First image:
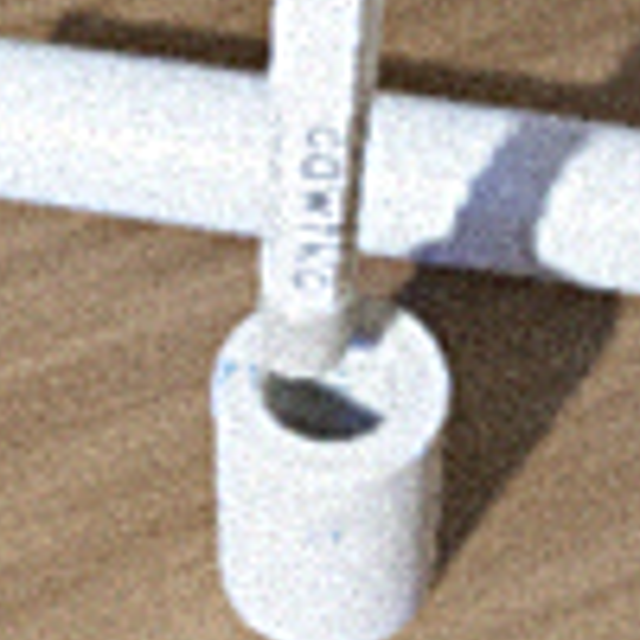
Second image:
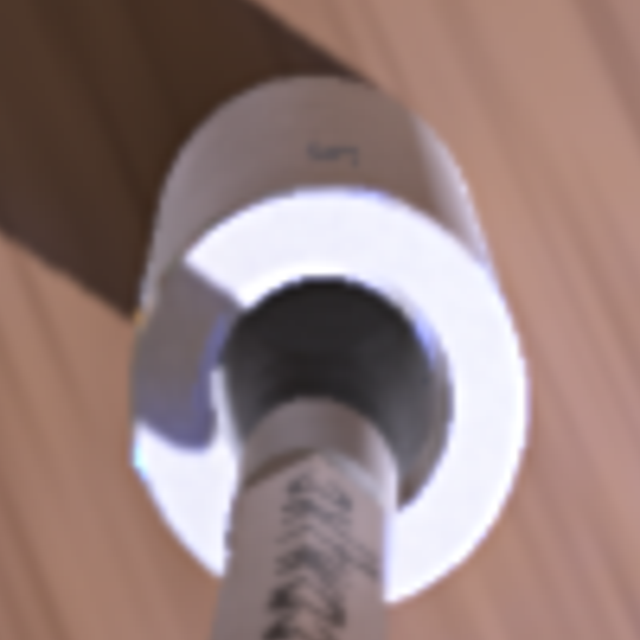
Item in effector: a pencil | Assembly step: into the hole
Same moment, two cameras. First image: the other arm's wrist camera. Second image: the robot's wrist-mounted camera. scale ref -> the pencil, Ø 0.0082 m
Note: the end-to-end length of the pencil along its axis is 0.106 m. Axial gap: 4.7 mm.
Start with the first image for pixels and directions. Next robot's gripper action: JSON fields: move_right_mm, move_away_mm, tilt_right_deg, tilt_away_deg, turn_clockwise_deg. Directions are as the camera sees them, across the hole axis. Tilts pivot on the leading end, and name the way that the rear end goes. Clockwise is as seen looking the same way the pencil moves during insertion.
{"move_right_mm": 2.6, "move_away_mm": -0.5, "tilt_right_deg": -2, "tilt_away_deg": -3, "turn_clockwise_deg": 0}
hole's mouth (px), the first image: x=331, y=382
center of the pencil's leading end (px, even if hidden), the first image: x=303, y=349
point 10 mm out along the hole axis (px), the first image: x=333, y=319
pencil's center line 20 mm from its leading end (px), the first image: x=314, y=205
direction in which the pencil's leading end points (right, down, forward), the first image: [-0.03, 0.58, 0.82]
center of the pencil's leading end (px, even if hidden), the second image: x=317, y=480
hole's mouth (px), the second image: x=325, y=397
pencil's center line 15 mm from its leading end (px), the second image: x=307, y=580
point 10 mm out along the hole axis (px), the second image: x=328, y=461
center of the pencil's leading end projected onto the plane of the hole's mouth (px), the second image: x=316, y=449
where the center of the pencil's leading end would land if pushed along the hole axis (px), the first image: x=303, y=377
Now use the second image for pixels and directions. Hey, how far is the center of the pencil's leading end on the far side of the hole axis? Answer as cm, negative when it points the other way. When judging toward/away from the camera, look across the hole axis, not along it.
0.26
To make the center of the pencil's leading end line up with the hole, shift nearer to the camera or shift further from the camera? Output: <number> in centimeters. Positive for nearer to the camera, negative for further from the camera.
0.26
